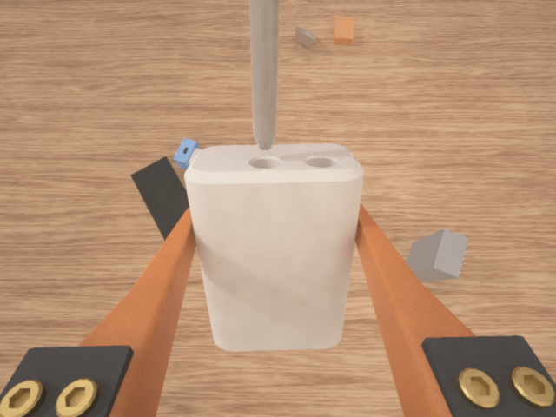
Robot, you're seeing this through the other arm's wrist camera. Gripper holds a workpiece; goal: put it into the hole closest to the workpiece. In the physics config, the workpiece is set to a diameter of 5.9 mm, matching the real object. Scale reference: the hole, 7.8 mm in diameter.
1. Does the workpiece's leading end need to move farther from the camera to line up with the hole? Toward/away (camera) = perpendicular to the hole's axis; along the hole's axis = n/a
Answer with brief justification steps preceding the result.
Tip at [265, 147], hole at [265, 162]
Gap along the axis ≈ 3.3 mm
Pushed straight in, it lands at [265, 159]
Its miss has a component of 2.2 px farther from the camera
Scale that way ≈ 1.37 px/mm
Offset = 2.2 / 1.37 = 1.6 mm
Answer: No
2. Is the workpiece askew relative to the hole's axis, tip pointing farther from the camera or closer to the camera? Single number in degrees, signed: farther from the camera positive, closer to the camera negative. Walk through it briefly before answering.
If it were straight, the workpiece would be seen about 72° from end-on
It's seen about 66° from end-on
Its rear end leans 72 - 66 = 6° closer to the camera, so its tip points farther from the camera
Answer: 6
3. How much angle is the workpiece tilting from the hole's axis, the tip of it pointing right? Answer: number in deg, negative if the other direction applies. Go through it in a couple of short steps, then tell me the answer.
Tip at [265, 147]
20 mm back along its center line: [264, 61]
If it were straight, that would be at [261, 60]
The difference has a component of 2.7 px right
At about 4.56 px/mm, that's 2.7 / 4.56 = 0.6 mm
Its rear end leans asin(0.6 / 20) = 2° that way, so its tip points left
Answer: -2
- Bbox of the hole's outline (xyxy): [250, 156, 281, 167]
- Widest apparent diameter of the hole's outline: 30 px
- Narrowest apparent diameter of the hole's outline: 11 px
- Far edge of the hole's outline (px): [265, 156]
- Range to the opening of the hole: 7.8 cm
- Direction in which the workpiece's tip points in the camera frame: [-0.02, 0.81, 0.58]
